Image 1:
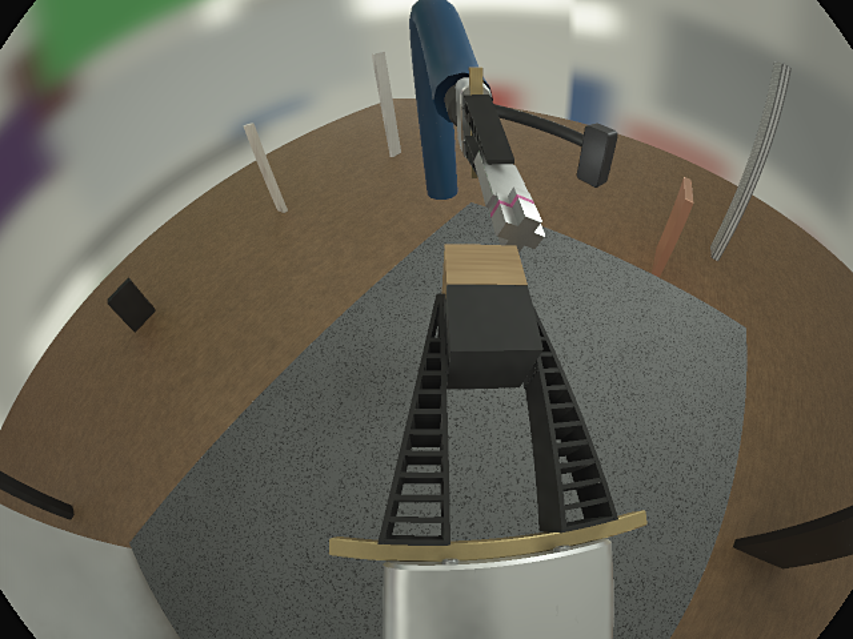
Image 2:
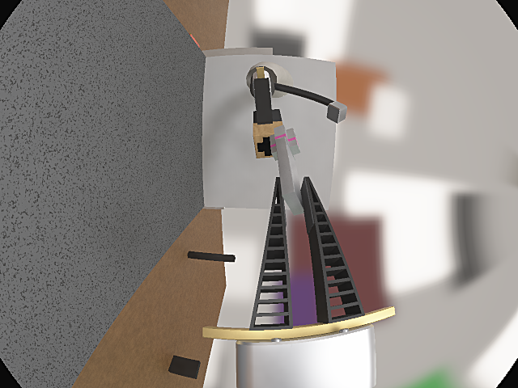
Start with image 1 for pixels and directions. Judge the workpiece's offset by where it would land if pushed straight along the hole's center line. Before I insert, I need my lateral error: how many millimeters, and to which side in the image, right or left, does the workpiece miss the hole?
24 mm, right
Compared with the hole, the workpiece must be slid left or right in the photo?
Left
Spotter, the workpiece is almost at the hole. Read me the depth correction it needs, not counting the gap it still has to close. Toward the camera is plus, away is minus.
-5 mm
